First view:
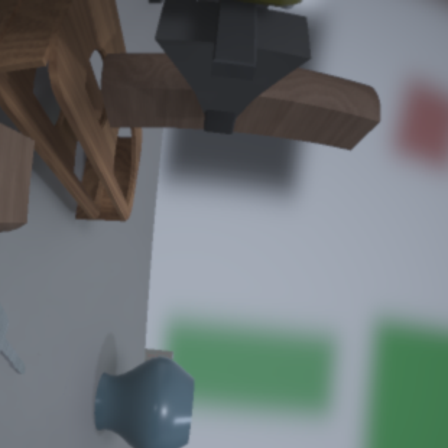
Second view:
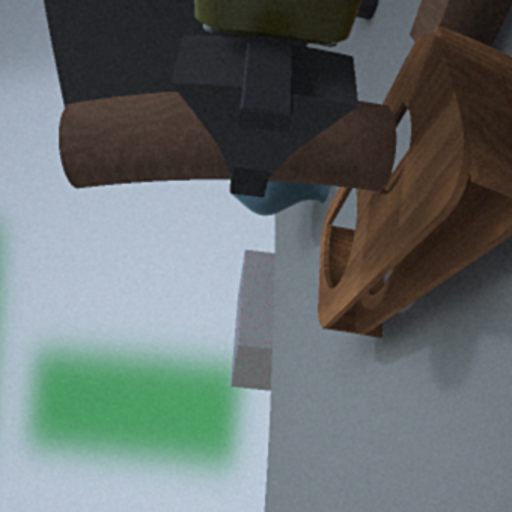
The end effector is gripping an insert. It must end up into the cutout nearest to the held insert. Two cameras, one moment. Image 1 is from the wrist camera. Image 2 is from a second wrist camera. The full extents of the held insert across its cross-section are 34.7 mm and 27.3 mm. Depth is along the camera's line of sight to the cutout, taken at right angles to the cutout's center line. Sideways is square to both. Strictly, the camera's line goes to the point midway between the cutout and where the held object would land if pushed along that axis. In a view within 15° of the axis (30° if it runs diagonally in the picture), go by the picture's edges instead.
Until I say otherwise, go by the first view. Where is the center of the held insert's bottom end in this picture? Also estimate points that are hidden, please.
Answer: (108,92)
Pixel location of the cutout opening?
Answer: (99,89)
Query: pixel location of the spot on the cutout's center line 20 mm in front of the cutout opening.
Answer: (147,89)
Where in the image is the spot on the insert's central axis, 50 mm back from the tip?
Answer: (229,95)
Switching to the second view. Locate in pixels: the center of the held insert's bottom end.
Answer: (380,147)
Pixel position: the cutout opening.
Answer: (390,147)
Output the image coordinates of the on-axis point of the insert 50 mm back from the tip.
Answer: (243,135)
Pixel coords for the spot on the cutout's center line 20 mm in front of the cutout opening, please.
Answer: (338,134)
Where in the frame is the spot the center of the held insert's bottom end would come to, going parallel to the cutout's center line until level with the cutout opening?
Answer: (389,150)
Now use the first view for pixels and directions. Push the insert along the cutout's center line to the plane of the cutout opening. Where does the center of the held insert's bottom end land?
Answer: (100,92)
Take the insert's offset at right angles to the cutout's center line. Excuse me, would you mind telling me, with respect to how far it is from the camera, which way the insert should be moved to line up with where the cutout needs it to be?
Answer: Nearer the camera
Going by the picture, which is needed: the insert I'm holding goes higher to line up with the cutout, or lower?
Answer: higher
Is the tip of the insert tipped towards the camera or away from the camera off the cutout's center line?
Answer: towards
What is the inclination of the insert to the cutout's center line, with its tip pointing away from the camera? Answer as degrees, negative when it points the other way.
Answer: -5
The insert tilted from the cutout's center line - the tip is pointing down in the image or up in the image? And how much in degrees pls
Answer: down, 1°
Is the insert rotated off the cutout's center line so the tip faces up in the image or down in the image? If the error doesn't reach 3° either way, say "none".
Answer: none
